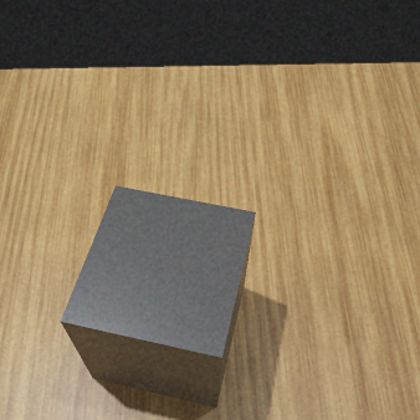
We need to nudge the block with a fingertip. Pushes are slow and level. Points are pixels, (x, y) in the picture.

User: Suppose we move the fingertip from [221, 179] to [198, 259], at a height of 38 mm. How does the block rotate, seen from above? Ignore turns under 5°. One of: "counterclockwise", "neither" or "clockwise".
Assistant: clockwise
